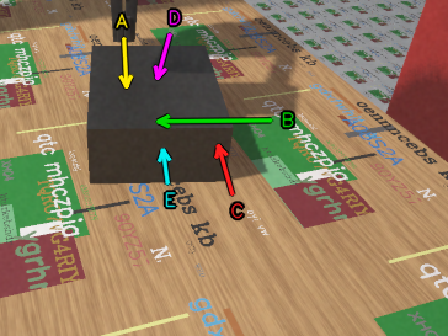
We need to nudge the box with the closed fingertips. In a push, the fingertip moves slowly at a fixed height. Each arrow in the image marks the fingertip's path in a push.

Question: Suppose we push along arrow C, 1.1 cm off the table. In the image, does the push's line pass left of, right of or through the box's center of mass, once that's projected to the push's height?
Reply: Right of it

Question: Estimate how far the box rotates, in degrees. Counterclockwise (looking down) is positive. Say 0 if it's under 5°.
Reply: 12
